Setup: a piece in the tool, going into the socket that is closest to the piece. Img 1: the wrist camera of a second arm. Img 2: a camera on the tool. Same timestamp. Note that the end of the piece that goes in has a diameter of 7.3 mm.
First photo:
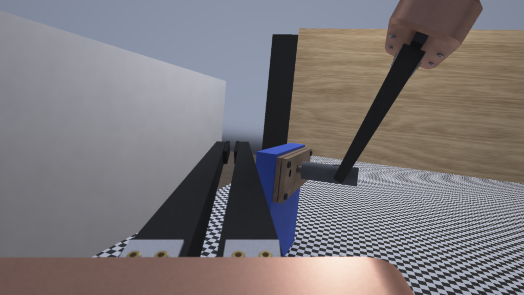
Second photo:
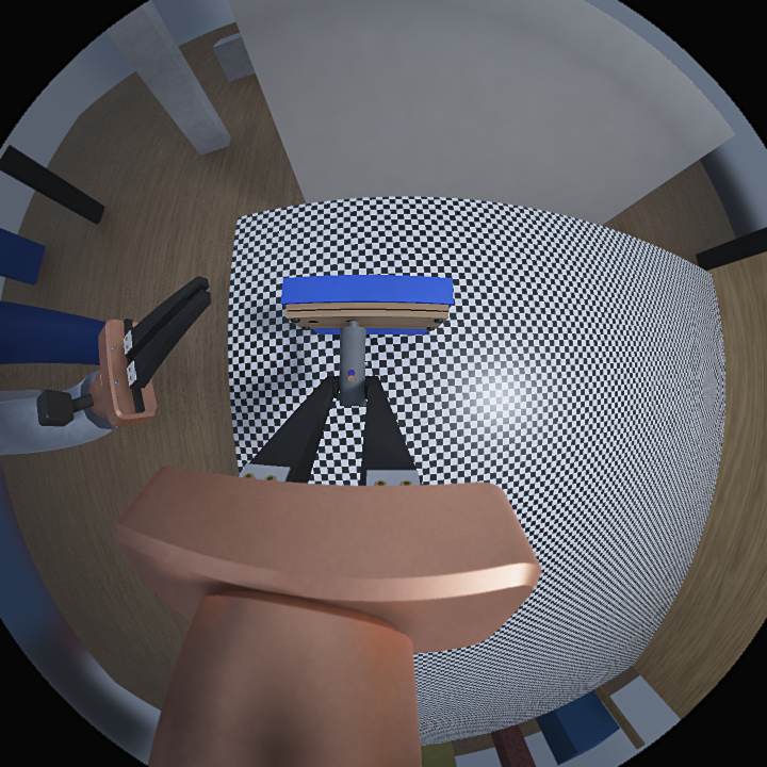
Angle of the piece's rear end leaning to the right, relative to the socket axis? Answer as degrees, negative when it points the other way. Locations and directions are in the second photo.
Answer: 0

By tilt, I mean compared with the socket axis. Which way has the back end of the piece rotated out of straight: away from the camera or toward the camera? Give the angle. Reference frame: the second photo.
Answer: Toward the camera, 2°

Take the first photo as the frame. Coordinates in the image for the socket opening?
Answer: (297, 168)

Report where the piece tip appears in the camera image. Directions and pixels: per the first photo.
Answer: (297, 169)

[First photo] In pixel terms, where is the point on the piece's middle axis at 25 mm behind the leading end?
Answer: (322, 172)

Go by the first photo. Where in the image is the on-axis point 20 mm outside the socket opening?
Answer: (317, 171)

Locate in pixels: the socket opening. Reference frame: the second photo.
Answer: (351, 321)

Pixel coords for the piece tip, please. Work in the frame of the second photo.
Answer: (352, 322)

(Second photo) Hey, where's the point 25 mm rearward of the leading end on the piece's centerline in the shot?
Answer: (352, 357)

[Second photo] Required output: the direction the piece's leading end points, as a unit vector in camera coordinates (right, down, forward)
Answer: [0.00, -1.00, 0.03]

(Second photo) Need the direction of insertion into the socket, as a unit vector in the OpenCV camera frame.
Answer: [0.01, -1.00, -0.01]

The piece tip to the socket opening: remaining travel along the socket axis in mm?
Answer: 0 mm

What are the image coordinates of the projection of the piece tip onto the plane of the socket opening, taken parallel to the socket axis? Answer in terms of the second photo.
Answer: (352, 321)

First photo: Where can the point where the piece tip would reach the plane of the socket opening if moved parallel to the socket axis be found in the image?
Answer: (297, 169)
